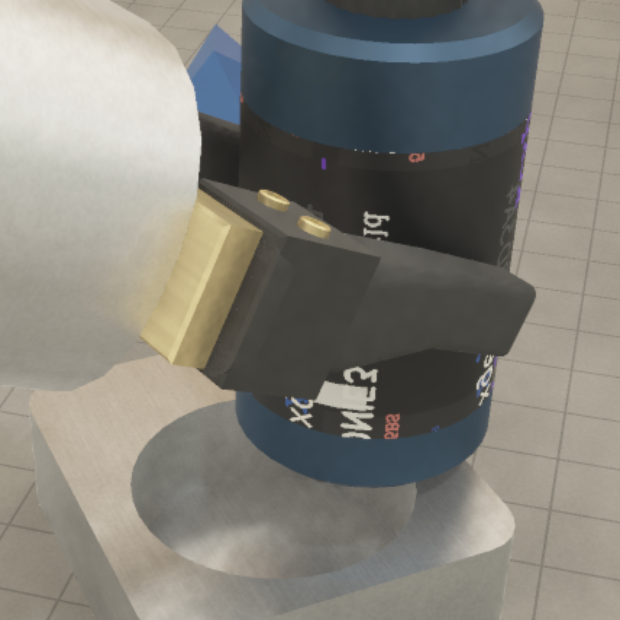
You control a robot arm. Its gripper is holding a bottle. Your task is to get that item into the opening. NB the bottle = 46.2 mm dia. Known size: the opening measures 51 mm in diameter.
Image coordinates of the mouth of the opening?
[273, 480]
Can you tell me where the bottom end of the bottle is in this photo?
[360, 415]
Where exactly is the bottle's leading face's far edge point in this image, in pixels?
[361, 352]
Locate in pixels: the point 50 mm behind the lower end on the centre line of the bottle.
[379, 168]
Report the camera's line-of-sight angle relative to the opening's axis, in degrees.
51°
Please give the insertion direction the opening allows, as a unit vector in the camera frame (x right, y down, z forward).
[-0.02, 0.82, 0.57]
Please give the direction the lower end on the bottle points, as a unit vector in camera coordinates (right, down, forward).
[-0.02, 0.83, 0.56]
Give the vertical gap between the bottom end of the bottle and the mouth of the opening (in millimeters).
6.0 mm
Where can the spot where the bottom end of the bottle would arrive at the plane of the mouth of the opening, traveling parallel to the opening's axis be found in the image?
[358, 441]
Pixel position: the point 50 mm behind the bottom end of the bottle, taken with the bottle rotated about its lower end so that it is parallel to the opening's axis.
[378, 170]
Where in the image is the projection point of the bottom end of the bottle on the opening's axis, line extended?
[274, 454]
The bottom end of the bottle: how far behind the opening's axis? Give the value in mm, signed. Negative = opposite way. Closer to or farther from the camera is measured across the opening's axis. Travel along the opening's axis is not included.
12.9
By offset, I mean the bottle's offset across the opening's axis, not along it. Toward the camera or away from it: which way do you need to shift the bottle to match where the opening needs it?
Toward
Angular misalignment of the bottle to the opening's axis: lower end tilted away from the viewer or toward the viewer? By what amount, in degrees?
Toward, 1°
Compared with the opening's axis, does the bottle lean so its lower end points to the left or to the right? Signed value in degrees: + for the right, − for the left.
0
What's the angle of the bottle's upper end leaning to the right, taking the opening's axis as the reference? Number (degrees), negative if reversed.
0
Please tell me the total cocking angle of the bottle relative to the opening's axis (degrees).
1°
